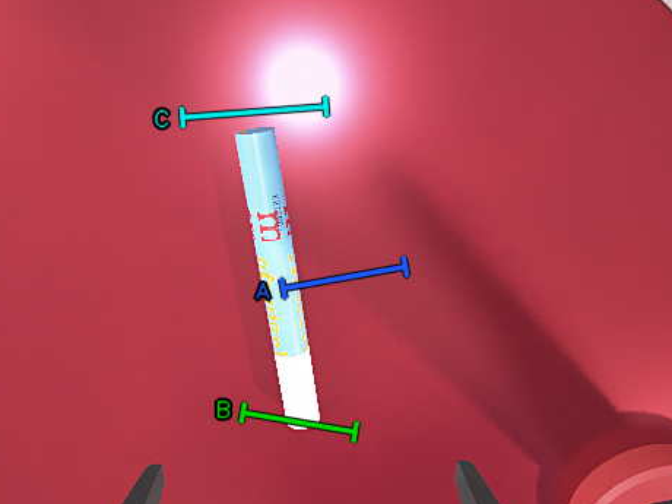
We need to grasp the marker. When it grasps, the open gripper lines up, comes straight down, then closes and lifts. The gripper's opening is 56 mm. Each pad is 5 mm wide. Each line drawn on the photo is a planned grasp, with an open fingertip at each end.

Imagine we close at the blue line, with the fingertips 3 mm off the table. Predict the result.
A finger hits the marker on the way in.
